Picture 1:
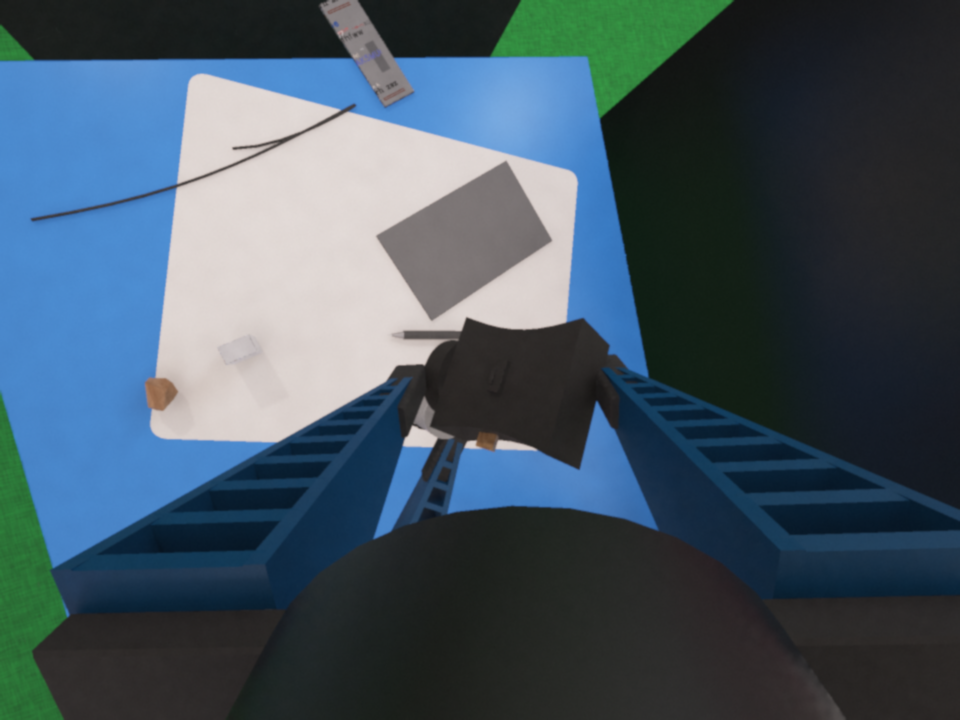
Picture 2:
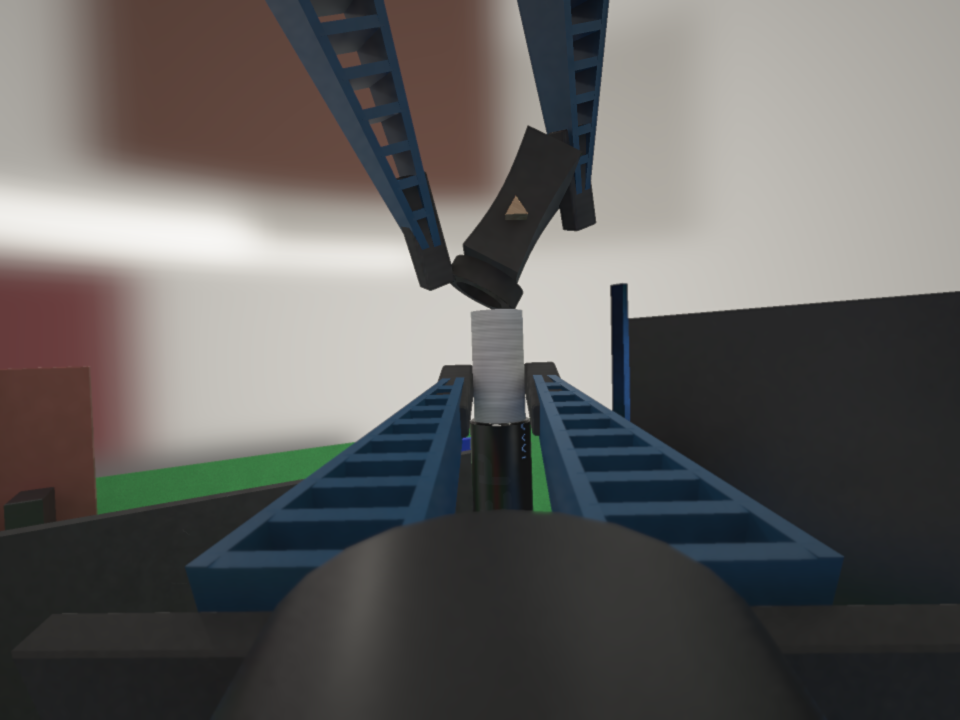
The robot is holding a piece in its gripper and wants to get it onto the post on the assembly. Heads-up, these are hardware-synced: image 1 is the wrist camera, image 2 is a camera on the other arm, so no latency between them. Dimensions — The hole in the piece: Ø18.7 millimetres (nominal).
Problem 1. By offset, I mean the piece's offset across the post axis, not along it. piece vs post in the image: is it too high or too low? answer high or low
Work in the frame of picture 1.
high

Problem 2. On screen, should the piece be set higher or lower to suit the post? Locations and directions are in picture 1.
lower

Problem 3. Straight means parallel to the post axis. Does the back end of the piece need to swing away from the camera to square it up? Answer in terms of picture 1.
No

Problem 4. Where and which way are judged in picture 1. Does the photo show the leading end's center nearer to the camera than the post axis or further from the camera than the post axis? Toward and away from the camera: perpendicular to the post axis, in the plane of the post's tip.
Nearer

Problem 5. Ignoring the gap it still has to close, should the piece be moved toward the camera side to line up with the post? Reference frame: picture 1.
No
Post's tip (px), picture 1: [446, 416]
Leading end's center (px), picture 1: [450, 377]
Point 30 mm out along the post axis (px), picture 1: [469, 427]
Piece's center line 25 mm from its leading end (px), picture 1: [503, 384]
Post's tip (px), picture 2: [496, 311]
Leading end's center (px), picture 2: [478, 295]
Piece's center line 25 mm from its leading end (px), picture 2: [510, 236]
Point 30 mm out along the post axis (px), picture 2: [493, 220]
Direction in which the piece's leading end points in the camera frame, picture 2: [-0.47, 0.88, -0.08]
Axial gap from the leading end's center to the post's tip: 7.1 mm
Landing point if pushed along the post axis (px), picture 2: [479, 314]
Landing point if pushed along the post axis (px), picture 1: [445, 377]

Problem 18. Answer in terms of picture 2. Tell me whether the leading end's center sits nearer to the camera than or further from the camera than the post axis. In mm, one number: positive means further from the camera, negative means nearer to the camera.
14.0

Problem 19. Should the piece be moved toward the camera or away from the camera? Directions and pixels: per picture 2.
toward the camera
